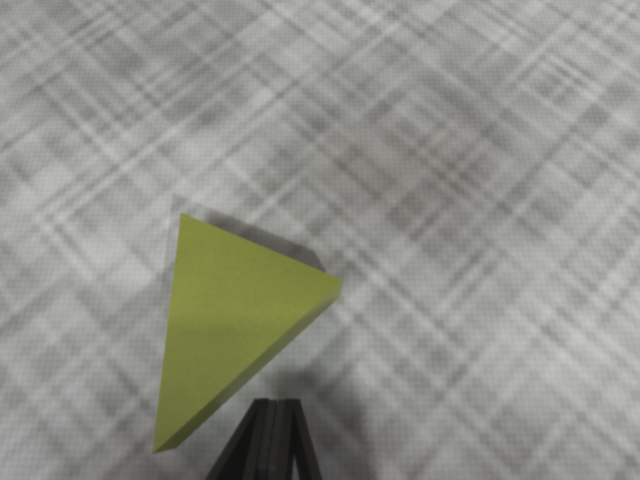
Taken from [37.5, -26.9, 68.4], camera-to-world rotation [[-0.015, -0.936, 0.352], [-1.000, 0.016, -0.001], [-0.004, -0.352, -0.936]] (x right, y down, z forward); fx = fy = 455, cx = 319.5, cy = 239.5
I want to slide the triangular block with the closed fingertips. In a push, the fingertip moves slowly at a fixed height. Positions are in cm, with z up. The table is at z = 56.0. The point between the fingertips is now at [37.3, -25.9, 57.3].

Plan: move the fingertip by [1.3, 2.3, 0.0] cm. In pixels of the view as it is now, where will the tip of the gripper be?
[180, 366]

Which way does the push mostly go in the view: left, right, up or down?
left

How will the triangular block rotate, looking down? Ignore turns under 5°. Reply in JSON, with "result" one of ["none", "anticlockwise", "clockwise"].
{"result": "clockwise"}
